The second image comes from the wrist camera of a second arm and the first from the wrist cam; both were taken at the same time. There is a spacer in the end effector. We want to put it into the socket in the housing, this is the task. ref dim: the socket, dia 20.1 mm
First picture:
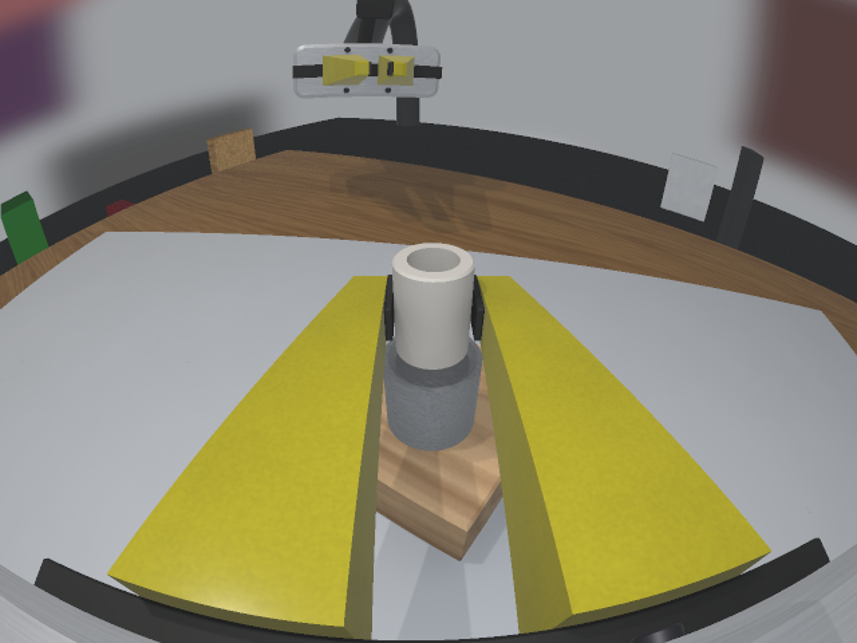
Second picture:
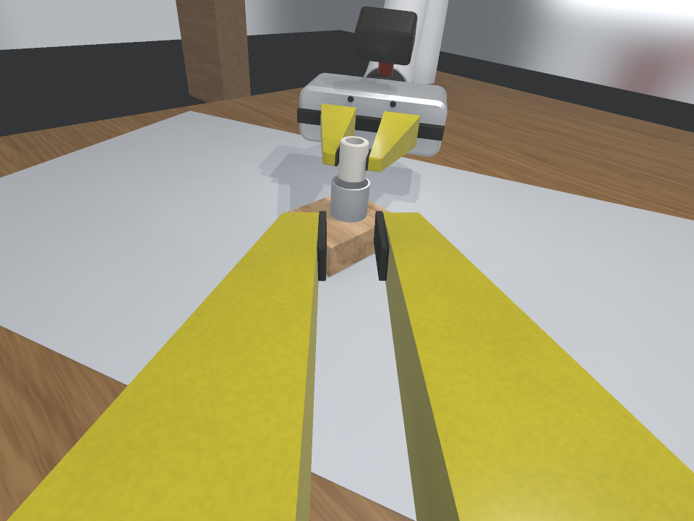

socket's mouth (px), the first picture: (432, 355)
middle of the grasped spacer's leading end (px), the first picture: (432, 345)
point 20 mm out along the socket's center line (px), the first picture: (434, 291)
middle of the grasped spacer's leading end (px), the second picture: (351, 176)
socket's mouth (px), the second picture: (350, 181)
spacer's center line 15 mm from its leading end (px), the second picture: (353, 155)
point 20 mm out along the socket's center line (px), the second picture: (353, 153)
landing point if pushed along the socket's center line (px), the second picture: (351, 181)
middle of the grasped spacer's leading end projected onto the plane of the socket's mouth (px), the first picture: (431, 355)
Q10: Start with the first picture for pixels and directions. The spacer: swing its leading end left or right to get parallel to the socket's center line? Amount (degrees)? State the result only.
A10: 0.4 deg left
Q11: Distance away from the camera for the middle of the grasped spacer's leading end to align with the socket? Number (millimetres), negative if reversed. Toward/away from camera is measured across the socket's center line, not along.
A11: 0.2
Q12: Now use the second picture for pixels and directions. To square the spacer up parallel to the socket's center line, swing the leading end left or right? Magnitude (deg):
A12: 0.4 deg right
